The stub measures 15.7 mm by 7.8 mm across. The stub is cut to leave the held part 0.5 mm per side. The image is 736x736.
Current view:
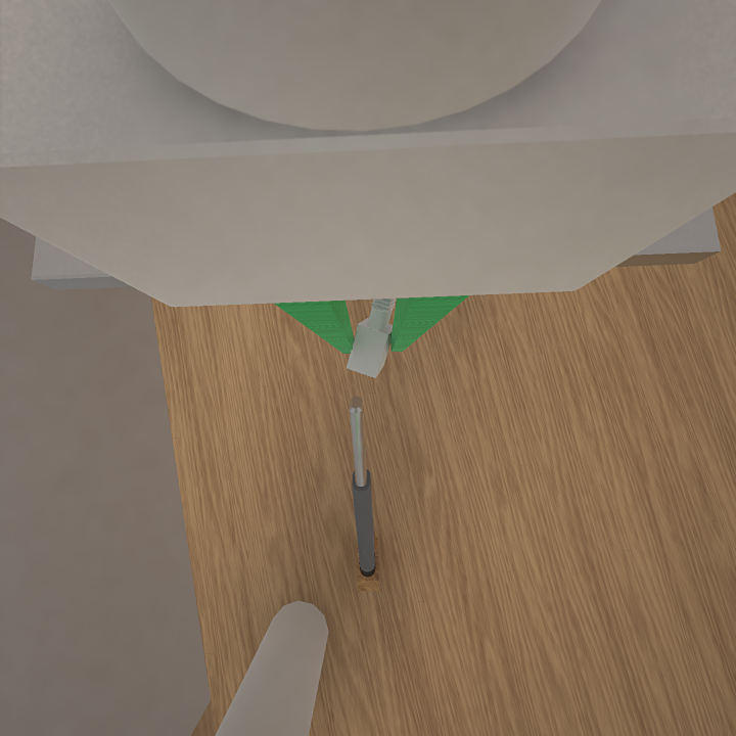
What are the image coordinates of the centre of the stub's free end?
[355, 402]
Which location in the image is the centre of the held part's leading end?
[366, 366]
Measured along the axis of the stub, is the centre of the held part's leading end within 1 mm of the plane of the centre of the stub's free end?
no
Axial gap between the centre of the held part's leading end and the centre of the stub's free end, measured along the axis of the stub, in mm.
19.8 mm
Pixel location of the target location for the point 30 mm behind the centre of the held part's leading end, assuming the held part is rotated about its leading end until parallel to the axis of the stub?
[363, 317]
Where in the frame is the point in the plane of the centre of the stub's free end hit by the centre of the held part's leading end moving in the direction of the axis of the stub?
[367, 394]
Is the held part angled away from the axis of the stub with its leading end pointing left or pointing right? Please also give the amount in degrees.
left, 18 degrees
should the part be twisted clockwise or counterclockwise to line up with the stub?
counterclockwise
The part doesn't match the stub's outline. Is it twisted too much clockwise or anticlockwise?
clockwise
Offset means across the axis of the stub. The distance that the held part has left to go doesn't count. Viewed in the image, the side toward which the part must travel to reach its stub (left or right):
Left
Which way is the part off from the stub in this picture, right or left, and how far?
Right, 7.3 mm
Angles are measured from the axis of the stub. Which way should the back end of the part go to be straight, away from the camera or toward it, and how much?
Toward the camera, 10 degrees.
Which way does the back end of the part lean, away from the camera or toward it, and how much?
Away from the camera, 10 degrees.
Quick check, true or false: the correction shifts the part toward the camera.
True
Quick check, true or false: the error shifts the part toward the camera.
False
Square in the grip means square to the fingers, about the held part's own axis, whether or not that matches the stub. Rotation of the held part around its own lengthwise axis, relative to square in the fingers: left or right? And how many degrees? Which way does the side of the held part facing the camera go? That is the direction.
left, 13 degrees
